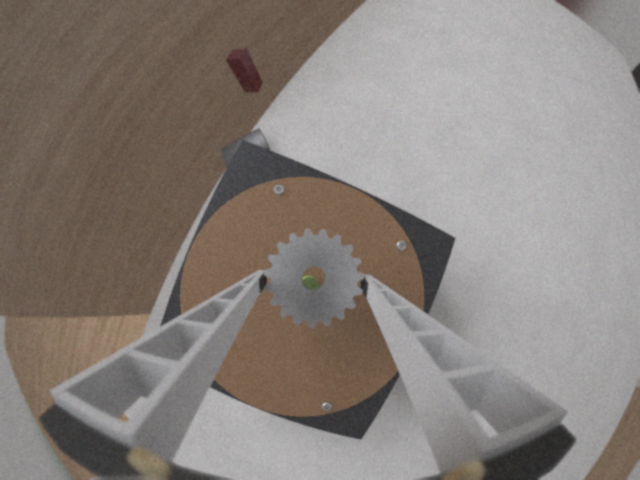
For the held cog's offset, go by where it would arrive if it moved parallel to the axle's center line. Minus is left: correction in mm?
-1.7 mm
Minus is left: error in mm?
1.7 mm
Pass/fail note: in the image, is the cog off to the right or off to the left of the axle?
Off to the right
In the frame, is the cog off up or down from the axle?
up
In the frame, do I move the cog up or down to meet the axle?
down
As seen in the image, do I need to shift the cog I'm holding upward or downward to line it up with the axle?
downward
